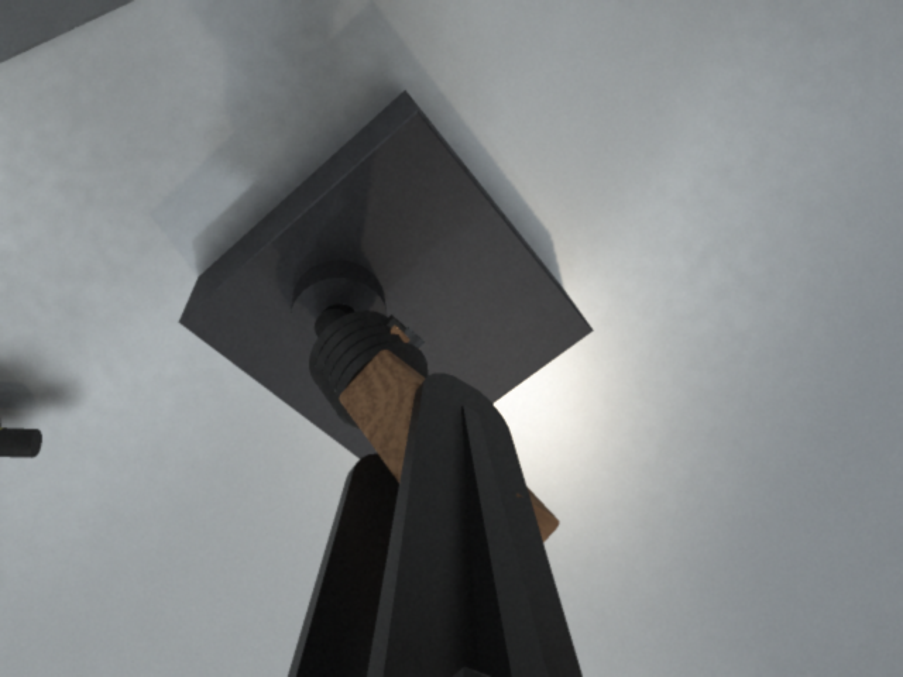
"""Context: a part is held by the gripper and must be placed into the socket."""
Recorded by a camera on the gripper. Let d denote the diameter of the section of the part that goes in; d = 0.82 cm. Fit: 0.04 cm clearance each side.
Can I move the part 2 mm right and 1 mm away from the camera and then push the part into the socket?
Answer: Not yet. Swing the part's back end 23 degrees left and 2 degrees toward the camera, pivoting on its leading end. Then make that move, and guide it straight in.
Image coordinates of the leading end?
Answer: [330, 323]
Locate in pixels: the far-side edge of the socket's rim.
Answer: [339, 337]
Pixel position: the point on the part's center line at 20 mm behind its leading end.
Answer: [369, 370]
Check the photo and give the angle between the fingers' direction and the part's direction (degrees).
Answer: 31
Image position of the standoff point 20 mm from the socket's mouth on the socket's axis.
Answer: [340, 368]
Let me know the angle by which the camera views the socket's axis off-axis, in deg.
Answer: 29
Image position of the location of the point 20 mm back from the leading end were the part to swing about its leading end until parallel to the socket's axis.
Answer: [330, 372]
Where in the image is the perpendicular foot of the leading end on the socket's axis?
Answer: [339, 328]
